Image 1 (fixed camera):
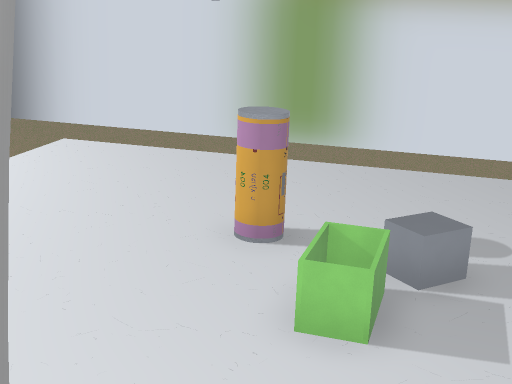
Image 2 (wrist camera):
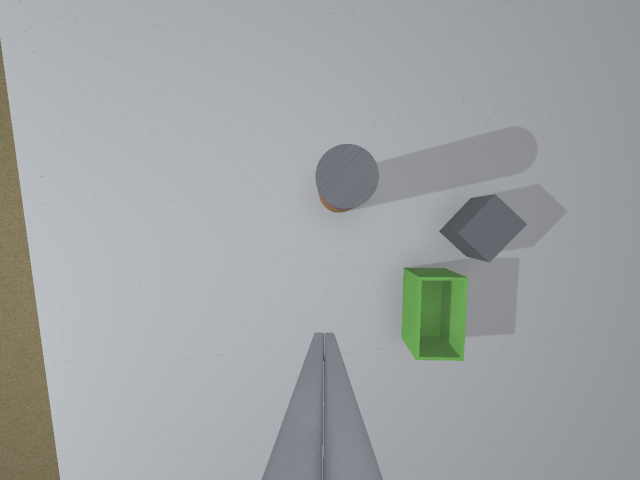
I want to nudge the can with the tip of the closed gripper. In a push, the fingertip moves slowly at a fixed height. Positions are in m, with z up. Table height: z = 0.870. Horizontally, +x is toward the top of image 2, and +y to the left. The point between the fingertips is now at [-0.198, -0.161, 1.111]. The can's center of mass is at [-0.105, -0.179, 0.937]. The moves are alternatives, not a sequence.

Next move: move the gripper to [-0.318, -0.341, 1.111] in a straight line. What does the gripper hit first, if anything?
Nothing

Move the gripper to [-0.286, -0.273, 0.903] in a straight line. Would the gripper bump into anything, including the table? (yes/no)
yes

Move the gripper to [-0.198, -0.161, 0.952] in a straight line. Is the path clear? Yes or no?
Yes

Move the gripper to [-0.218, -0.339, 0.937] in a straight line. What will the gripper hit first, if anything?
Nothing
